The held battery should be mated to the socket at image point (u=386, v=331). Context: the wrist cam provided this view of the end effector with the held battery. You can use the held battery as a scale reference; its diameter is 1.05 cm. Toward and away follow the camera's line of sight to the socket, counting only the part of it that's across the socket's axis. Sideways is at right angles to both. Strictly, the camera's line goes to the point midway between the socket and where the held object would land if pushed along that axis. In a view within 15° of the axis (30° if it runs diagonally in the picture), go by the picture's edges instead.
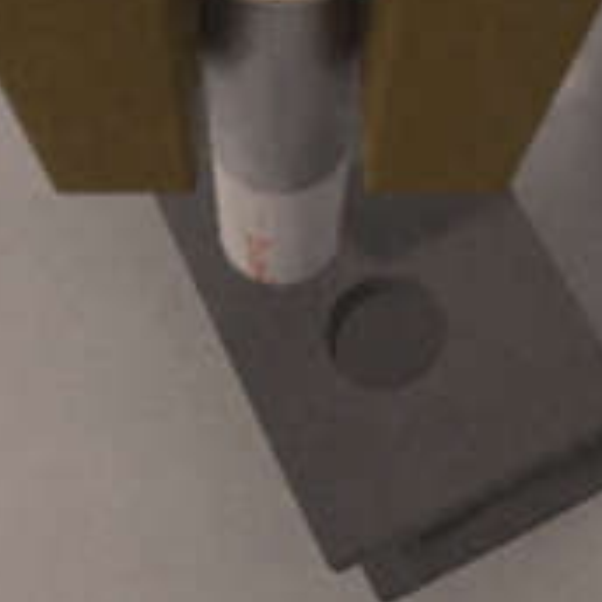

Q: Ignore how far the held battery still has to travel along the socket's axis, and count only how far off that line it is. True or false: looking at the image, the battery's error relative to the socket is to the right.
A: False

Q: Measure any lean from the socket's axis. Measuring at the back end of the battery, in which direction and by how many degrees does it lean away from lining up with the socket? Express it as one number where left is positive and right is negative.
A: -12°

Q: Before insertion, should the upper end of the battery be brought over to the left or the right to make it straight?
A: left

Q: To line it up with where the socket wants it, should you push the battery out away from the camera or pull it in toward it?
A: Pull in

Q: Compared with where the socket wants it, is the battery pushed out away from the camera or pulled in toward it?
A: Pushed out

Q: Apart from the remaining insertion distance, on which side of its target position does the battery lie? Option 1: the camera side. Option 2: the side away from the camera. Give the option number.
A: 2
